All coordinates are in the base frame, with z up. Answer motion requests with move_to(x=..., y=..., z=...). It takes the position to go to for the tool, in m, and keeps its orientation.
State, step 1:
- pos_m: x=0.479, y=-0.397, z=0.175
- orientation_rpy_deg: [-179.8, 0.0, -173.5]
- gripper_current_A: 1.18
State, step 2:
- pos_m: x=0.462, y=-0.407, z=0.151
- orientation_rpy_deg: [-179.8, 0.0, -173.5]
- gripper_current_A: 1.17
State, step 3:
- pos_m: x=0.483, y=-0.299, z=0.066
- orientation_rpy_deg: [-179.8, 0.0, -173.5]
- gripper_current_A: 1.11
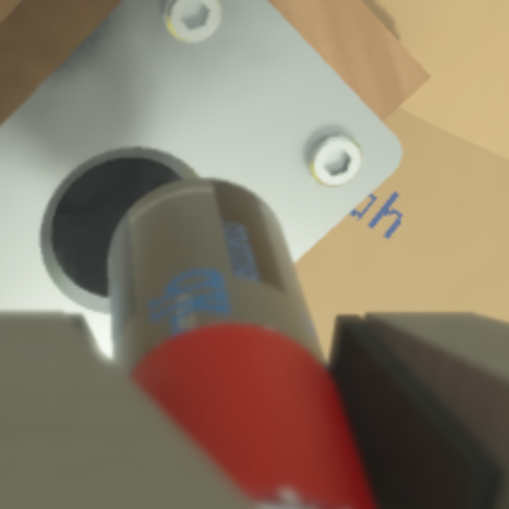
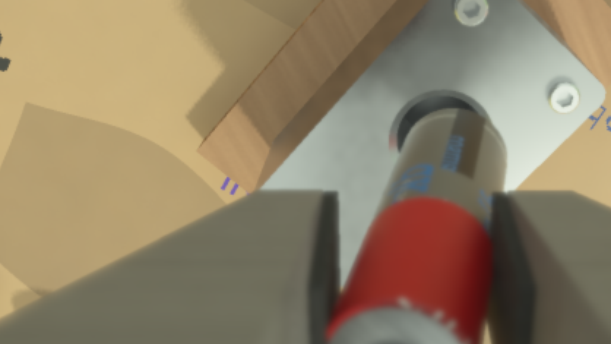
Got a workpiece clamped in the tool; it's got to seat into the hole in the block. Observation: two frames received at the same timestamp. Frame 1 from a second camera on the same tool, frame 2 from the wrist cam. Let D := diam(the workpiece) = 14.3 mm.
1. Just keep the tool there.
move_to(x=0.483, y=-0.299, z=0.066)
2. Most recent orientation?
[-179.8, 0.0, -173.5]
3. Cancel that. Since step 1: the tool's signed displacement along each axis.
x=0.004, y=0.098, z=-0.109
